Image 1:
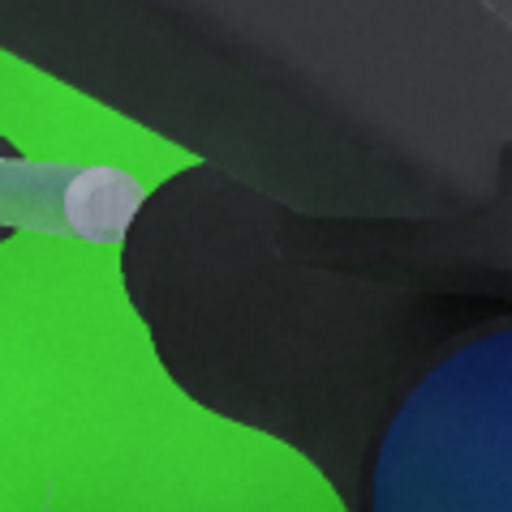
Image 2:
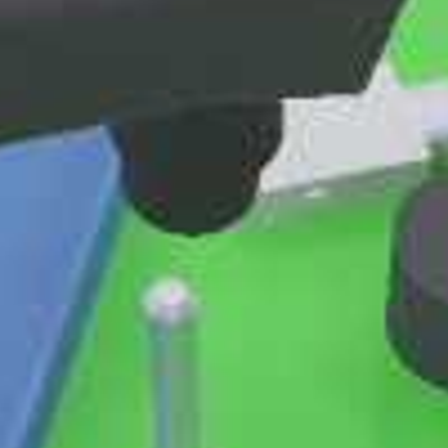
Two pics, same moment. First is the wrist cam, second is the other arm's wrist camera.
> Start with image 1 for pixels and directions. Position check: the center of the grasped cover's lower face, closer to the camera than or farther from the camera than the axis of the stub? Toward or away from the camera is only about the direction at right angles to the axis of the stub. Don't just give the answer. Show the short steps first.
Image 1: leading end at (232, 259), stub at (111, 206)
Image 2: leading end at (188, 176), stub at (170, 293)
Let g be the gap along the axis, d the offset away from image 1's camera, and s the offset downward in image 1
s ≈ 2.9 mm
In image 1 it looks 8.7 mm out along the axis: 0.28 g + 0.96 d - 0.03 s = 8.7
In image 2 it looks 13.4 mm out along the axis: 0.6 g + 0.34 d - 0.73 s = 13.4
Solving: g = 24.8 mm, d = 1.9 mm
Answer: farther
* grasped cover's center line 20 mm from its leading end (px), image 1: (327, 328)
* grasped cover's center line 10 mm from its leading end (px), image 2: (194, 130)
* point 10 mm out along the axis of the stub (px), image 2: (168, 244)
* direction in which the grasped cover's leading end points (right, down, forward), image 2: [0.04, 0.54, 0.84]
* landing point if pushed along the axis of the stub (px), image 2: (193, 304)
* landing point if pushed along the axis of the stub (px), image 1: (128, 241)
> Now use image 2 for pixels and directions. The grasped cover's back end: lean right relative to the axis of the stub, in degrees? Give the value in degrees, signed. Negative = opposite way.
4
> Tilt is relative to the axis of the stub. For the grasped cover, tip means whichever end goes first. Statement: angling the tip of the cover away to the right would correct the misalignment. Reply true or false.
true
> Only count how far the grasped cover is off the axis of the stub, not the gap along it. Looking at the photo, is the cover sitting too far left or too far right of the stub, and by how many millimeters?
Too far right, 2.8 mm
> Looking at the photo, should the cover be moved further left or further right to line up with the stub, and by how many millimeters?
Further left, 2.8 mm
